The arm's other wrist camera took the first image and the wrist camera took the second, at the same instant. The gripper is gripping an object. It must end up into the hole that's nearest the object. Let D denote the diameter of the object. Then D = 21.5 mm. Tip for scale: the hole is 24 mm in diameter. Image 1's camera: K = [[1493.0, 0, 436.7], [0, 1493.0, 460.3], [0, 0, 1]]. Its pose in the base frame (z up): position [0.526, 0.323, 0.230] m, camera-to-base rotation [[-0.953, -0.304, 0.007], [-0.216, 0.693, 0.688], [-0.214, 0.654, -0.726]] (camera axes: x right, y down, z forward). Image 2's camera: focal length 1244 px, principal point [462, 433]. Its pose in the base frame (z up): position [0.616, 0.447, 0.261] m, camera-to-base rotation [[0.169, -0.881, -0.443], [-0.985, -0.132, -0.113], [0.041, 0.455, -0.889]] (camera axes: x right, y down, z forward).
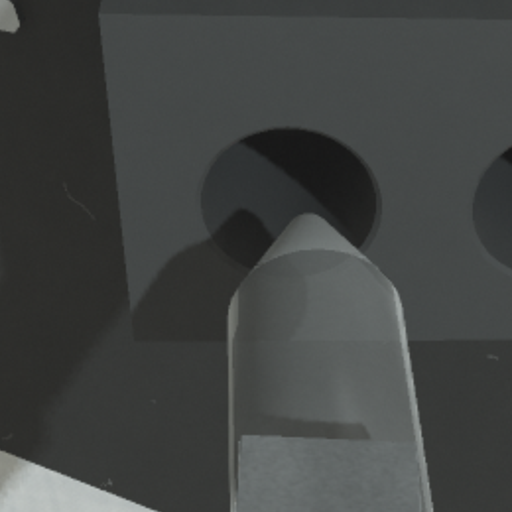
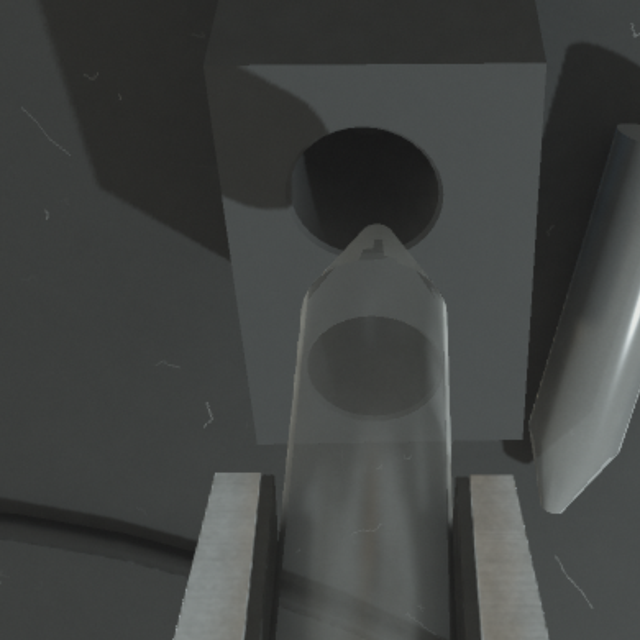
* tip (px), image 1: [308, 230]
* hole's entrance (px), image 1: [289, 208]
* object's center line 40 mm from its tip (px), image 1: [325, 434]
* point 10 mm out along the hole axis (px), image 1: [289, 250]
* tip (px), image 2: [377, 237]
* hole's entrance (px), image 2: [364, 195]
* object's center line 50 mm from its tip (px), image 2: [369, 470]
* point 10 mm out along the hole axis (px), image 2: [363, 231]
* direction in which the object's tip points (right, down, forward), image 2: [-0.03, -0.72, 0.70]
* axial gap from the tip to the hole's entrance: 8.2 mm
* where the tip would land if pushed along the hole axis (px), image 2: [377, 208]
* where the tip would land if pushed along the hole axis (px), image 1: [307, 196]

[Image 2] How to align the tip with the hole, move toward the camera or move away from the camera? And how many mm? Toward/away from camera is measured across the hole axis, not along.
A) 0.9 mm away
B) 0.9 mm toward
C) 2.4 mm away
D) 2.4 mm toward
D

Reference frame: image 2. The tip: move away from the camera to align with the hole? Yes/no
no

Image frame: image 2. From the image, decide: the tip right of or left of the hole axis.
right

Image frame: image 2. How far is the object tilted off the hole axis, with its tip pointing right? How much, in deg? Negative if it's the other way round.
1

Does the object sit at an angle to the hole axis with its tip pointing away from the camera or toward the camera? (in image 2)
toward

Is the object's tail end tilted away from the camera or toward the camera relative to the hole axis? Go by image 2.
away

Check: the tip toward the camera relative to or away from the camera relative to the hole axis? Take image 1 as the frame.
toward

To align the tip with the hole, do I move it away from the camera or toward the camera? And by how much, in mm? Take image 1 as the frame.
away, 2.0 mm
